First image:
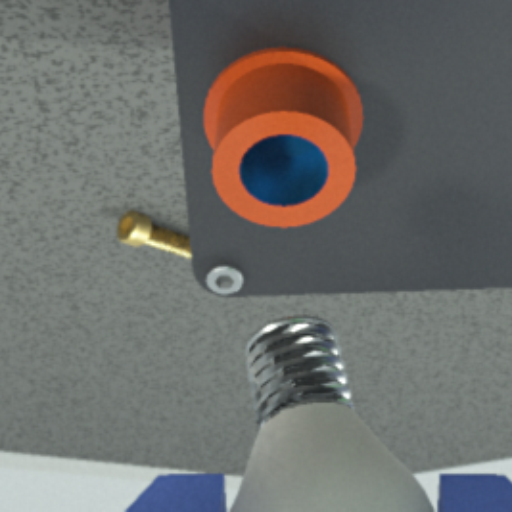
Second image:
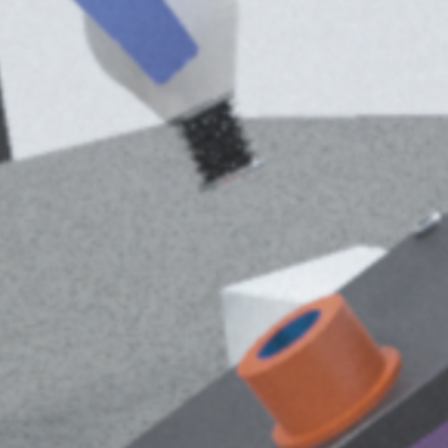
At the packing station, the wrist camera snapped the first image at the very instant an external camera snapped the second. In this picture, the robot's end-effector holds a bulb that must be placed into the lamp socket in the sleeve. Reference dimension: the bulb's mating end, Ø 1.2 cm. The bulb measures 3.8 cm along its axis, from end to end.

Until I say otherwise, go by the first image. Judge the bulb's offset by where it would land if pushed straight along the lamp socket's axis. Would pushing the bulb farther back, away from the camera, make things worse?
Yes
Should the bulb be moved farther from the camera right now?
No
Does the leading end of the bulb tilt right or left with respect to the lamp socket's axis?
Left
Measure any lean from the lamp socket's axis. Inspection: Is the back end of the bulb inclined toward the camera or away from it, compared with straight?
The back end is inclined 13° away from the camera.
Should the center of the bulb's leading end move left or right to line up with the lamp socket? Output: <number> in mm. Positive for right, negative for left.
-0.6
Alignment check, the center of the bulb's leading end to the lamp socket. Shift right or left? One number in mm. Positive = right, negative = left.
-0.6
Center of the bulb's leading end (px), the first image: x=290, y=340
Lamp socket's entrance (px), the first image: x=284, y=171
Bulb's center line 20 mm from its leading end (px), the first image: x=320, y=496
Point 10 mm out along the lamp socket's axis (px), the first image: x=284, y=215
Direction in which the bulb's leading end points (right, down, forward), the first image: [-0.20, -0.66, 0.72]
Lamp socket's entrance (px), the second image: x=288, y=334
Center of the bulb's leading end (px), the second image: x=232, y=178
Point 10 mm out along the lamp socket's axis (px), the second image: x=252, y=285
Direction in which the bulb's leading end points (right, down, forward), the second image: [0.41, 0.89, 0.20]
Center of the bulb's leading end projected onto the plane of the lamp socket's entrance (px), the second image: x=325, y=305
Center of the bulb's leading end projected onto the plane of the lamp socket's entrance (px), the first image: x=288, y=211
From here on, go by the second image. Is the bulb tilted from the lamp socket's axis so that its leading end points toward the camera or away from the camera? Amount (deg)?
Toward, 9°
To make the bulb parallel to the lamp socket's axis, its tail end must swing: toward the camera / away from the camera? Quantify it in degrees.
Toward, 9°
